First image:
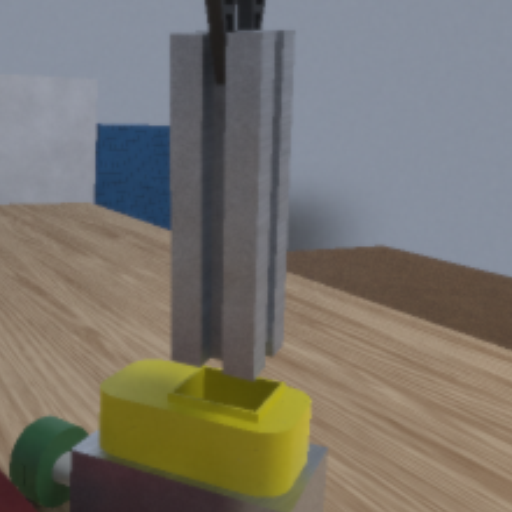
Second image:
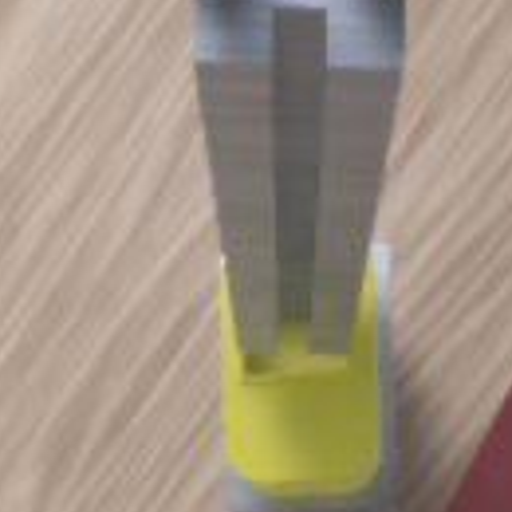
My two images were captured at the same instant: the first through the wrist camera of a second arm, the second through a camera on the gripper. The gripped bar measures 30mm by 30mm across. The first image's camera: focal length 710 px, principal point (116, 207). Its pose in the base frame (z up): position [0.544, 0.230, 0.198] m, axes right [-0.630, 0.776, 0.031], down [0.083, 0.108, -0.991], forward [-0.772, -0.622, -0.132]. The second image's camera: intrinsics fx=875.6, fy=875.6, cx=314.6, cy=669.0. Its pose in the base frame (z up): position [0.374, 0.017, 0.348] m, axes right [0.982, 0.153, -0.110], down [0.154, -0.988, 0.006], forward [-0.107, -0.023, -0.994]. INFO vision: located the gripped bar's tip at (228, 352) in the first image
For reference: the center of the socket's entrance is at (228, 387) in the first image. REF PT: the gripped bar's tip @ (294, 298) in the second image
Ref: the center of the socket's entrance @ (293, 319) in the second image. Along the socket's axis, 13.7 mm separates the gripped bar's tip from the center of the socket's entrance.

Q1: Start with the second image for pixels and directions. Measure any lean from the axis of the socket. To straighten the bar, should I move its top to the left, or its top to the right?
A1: Top to the left

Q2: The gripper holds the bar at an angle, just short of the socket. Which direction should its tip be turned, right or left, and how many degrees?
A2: Right, 8 degrees

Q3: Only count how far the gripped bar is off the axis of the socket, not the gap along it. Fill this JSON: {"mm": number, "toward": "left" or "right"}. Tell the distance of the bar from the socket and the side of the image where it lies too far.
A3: {"mm": 2.2, "toward": "right"}

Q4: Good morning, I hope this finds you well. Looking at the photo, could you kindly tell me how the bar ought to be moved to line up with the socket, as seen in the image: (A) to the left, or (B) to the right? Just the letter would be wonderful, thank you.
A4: A

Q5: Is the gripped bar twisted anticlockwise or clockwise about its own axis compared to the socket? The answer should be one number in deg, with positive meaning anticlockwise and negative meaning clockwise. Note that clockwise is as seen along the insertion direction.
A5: -2
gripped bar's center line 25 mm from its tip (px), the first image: (229, 287)
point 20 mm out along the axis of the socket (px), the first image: (231, 334)
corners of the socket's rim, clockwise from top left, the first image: (172, 392), (204, 366), (281, 383), (255, 411)
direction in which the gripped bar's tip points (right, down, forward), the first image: [0.03, 0.97, 0.26]
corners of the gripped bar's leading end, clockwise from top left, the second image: (239, 241), (351, 245), (349, 356), (237, 352)
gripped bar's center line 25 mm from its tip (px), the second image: (295, 253)
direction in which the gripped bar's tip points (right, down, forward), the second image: [-0.03, 0.01, 1.00]
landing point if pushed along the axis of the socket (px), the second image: (301, 318)
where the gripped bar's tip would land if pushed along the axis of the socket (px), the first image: (226, 389)

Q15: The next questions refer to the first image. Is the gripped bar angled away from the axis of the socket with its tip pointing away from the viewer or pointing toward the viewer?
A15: away

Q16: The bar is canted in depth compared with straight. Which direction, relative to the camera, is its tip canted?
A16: Away from the camera
